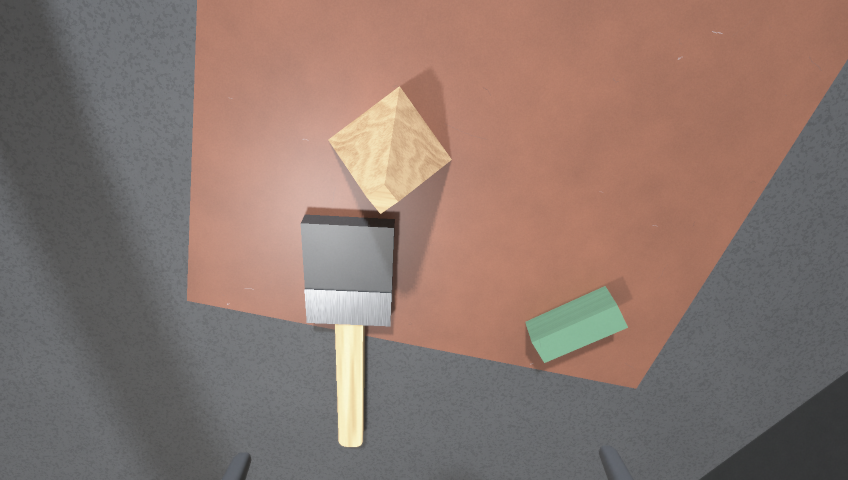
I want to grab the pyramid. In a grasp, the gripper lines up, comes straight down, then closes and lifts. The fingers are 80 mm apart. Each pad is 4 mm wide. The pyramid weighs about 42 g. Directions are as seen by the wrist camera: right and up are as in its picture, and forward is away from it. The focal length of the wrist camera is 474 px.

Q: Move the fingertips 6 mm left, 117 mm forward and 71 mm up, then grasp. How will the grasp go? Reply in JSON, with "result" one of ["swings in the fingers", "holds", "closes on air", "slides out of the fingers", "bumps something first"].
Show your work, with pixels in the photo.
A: Open fingertips: [328, 195] and [496, 192]
Their height above the table: 48 mm
Way in: clear.
The fingers overlap it by 22 mm from their tips.
They meet a corner or a slope.
That's too steep for friction to hold.
Answer: {"result": "slides out of the fingers"}
